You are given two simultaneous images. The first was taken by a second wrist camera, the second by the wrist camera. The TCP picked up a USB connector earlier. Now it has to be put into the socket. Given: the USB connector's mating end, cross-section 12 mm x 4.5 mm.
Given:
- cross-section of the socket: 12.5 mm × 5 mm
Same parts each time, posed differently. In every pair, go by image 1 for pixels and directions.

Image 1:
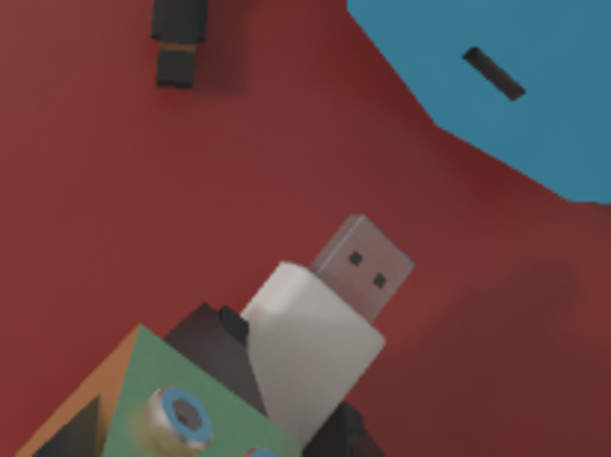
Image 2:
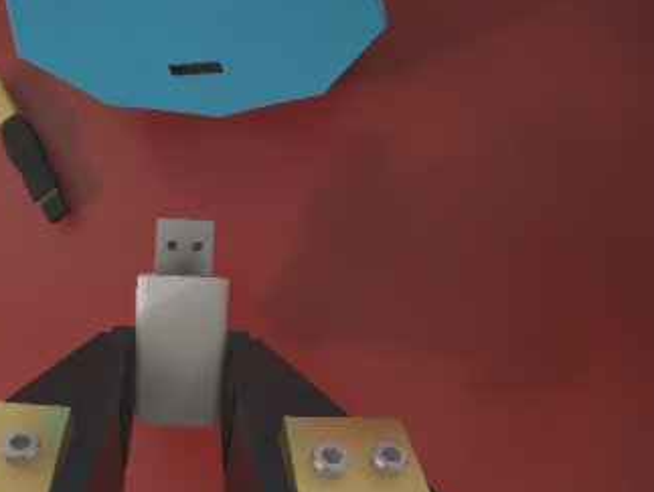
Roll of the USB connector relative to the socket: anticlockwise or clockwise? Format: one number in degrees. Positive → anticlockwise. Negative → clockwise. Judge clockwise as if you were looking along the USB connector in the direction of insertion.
-12
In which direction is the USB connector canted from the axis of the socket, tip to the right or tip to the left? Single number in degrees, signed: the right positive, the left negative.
5
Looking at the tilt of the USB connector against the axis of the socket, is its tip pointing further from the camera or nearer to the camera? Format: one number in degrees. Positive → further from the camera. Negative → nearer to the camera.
-9
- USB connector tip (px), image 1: (383, 239)
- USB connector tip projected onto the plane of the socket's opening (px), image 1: (493, 73)

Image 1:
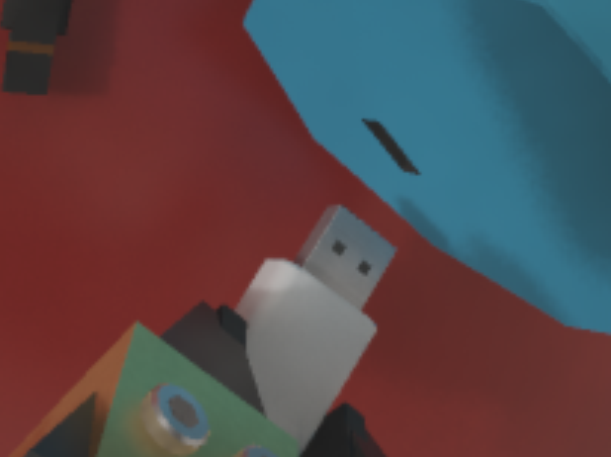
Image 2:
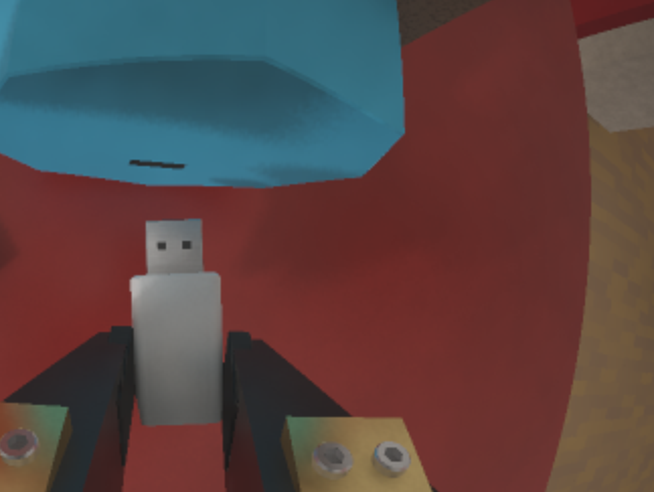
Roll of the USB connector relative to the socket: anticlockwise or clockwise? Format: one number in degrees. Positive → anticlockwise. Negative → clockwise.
13
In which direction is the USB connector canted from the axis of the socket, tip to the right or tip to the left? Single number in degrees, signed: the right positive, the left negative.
-6
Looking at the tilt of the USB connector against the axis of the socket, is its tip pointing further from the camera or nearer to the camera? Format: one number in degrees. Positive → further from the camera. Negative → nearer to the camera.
3
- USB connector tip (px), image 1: (363, 227)
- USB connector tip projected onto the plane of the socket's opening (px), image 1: (411, 166)

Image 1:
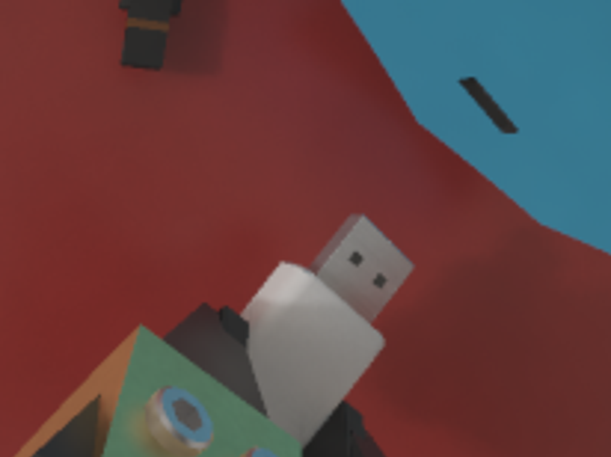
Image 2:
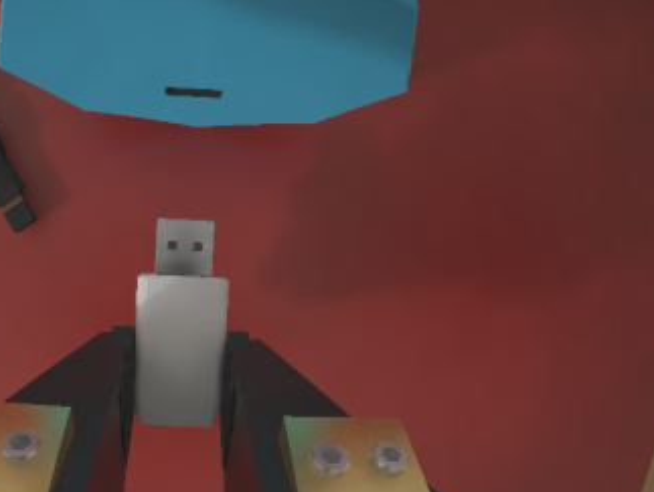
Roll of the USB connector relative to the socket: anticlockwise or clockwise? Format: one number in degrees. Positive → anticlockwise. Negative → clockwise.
0
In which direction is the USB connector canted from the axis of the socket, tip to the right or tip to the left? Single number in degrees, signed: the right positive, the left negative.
0
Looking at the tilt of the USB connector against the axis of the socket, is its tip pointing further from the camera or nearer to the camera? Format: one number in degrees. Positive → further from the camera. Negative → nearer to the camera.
0
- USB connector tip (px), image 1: (383, 239)
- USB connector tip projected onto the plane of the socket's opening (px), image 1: (488, 105)

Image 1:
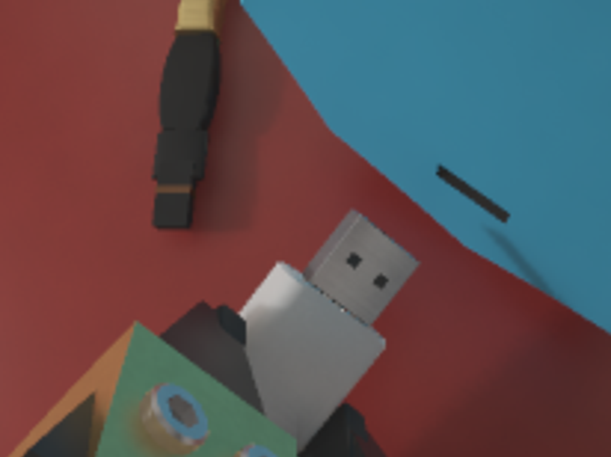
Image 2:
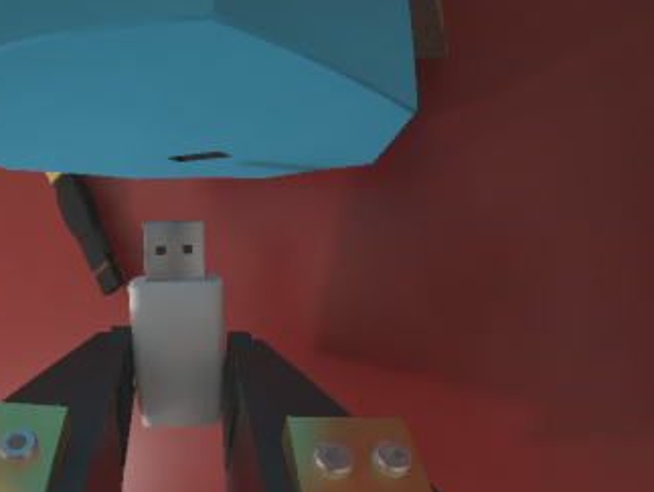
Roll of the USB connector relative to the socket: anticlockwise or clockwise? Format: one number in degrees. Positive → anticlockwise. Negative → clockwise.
-35
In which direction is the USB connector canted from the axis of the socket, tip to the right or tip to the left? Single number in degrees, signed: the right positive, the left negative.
1
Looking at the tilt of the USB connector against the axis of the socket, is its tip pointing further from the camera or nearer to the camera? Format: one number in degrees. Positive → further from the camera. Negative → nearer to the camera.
-9
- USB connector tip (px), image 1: (386, 235)
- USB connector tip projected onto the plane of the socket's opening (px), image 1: (435, 172)

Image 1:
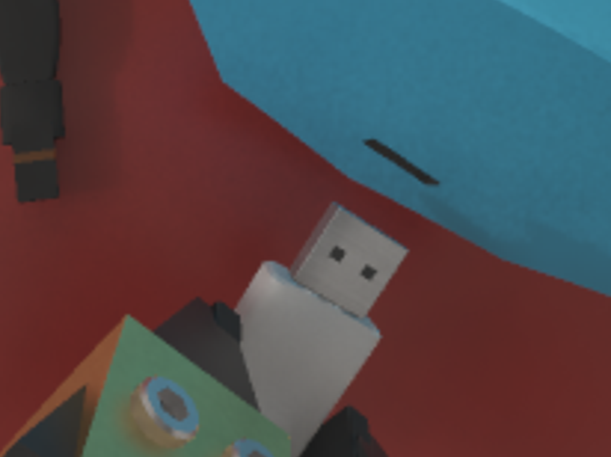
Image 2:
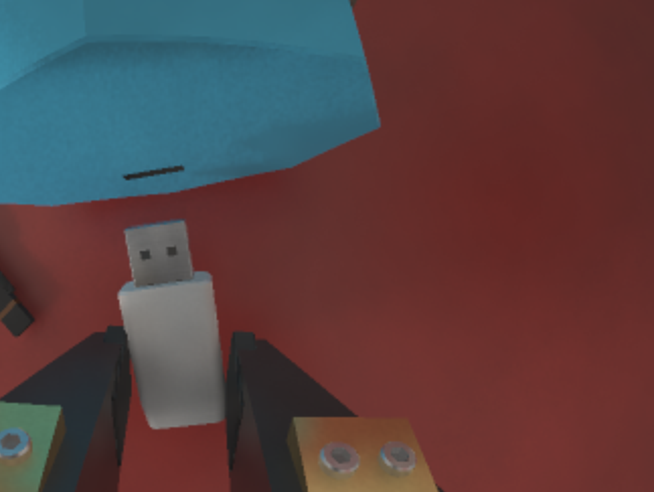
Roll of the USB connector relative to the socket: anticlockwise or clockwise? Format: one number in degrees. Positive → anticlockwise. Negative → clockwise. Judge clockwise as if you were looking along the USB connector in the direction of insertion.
0
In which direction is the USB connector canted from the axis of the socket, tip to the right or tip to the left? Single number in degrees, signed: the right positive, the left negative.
5
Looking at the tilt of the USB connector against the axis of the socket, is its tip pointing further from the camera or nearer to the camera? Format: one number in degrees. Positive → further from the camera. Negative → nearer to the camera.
-13
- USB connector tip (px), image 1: (371, 225)
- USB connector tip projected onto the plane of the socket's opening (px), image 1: (406, 158)

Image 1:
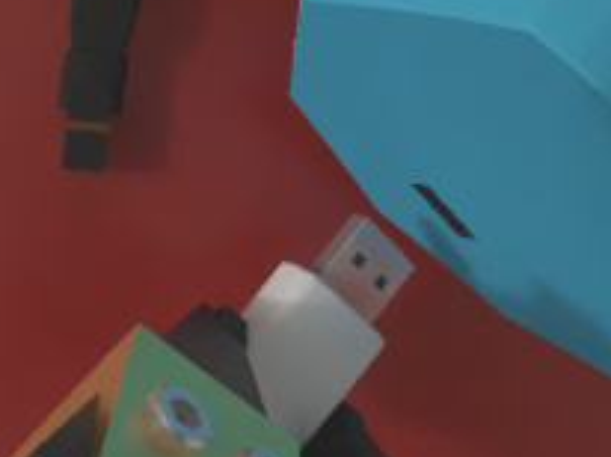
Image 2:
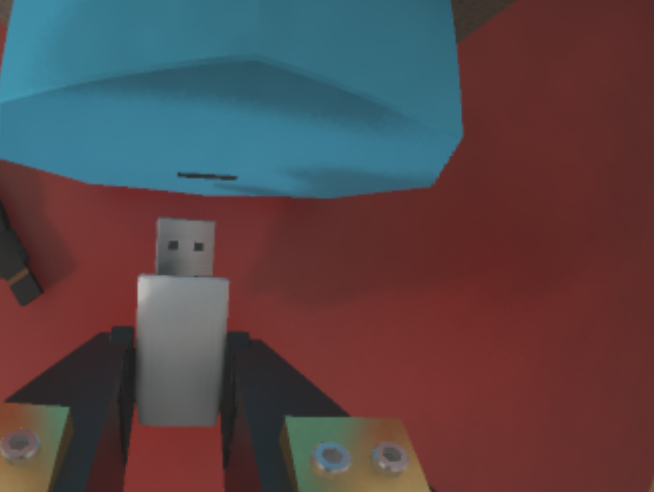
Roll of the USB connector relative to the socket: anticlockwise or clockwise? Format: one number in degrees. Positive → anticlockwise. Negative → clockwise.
-6
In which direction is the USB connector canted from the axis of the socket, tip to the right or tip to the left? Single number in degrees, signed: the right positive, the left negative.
0
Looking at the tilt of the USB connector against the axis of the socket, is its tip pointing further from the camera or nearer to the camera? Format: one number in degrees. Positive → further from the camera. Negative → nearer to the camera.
0
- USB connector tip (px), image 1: (385, 240)
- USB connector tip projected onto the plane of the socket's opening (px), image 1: (421, 194)
